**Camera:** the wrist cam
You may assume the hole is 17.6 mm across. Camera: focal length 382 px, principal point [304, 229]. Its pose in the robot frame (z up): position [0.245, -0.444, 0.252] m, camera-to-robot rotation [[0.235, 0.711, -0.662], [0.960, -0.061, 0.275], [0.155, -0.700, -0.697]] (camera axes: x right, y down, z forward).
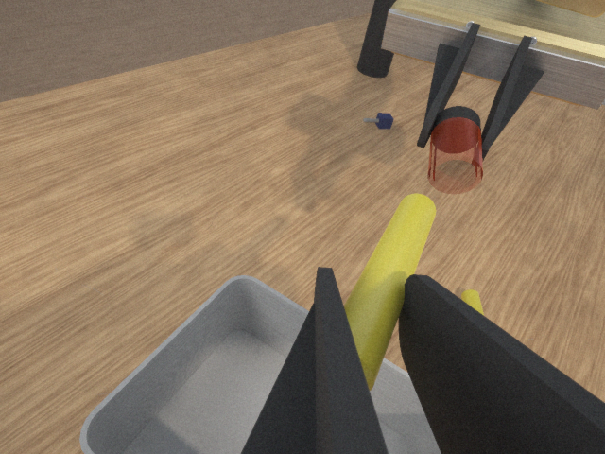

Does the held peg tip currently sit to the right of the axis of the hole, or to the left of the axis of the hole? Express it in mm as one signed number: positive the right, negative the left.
-13.3
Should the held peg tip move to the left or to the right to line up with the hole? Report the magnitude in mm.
13.3 mm right
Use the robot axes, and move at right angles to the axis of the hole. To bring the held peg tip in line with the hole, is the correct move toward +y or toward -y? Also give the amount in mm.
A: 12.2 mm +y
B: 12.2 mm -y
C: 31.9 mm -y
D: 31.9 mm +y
A
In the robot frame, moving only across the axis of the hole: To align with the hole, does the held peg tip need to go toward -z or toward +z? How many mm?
1.2 mm +z
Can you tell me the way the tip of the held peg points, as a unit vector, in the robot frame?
[-0.75, 0.65, -0.13]
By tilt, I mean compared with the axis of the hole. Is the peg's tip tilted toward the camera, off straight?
No.
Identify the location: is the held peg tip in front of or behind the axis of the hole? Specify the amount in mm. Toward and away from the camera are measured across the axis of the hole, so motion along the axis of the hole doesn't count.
3.6 mm in front
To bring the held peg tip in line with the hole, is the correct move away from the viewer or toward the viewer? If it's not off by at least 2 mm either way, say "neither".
Away
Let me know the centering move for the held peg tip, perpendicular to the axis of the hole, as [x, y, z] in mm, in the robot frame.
[6.4, 12.2, 1.2]
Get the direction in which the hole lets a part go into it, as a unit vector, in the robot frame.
[-0.88, 0.45, 0.16]
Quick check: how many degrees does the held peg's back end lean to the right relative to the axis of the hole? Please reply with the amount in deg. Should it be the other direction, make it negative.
-7
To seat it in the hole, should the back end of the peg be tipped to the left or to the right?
right
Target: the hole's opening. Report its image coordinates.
[454, 175]
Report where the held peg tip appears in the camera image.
[418, 207]
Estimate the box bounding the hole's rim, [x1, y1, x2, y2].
[432, 159, 477, 190]
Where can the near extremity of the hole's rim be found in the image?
[456, 159]
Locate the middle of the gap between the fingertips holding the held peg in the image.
[363, 302]
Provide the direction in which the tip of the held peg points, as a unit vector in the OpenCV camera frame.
[0.43, -0.48, 0.77]
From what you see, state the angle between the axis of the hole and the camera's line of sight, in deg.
42
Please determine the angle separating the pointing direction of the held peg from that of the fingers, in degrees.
32
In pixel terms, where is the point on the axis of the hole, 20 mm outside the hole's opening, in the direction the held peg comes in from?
[454, 210]
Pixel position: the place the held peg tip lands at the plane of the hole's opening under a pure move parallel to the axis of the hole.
[421, 169]
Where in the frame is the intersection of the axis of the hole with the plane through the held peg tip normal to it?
[453, 215]
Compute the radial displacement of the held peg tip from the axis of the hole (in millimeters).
13.8
